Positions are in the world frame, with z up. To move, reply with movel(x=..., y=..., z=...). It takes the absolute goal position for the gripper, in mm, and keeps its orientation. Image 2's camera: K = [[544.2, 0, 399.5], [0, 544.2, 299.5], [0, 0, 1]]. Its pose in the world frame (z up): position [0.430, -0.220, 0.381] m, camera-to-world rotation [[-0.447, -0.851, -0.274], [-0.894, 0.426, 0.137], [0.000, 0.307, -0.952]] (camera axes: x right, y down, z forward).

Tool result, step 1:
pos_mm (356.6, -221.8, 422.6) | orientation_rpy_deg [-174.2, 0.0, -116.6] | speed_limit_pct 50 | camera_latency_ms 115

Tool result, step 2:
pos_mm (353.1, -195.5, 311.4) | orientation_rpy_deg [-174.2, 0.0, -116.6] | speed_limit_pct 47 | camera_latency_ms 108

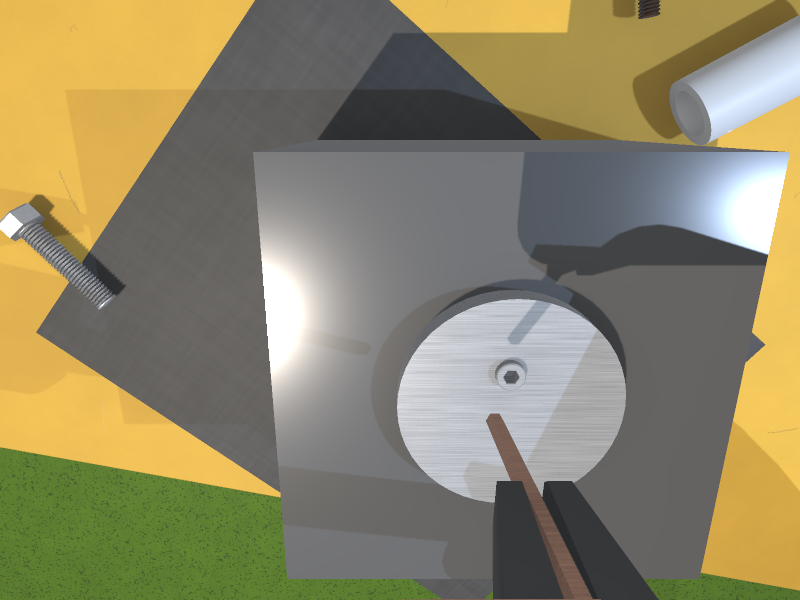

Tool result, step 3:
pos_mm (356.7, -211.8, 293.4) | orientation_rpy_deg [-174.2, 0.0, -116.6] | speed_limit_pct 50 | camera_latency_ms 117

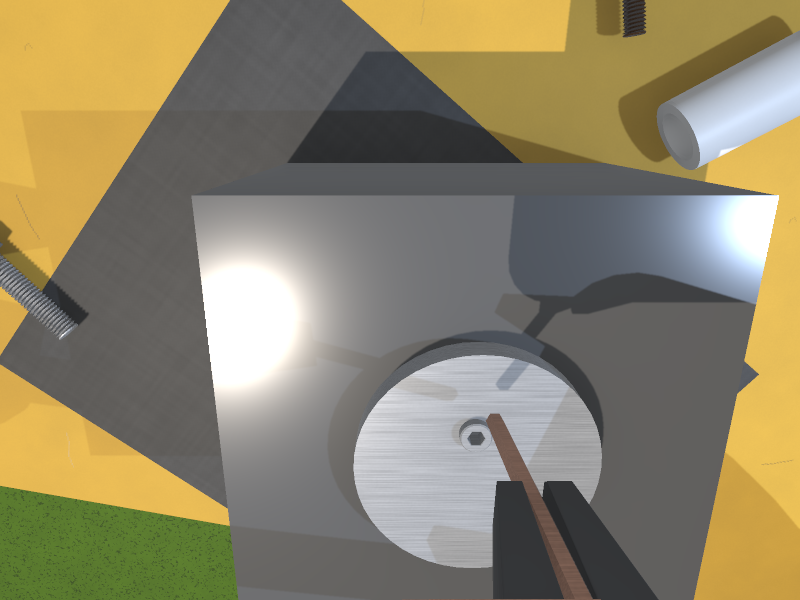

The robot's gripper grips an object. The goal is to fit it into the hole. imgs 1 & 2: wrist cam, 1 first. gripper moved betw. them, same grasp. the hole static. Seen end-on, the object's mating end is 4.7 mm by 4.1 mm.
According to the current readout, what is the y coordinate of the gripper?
-211.8 mm
